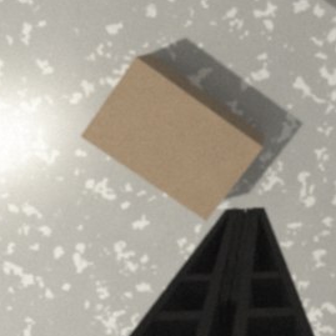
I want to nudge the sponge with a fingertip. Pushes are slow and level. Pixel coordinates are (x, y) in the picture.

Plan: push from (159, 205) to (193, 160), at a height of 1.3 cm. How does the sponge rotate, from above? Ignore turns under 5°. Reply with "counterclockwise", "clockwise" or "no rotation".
counterclockwise

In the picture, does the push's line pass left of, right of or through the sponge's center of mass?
Right of it

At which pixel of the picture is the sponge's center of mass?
(177, 135)

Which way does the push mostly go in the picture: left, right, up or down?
up
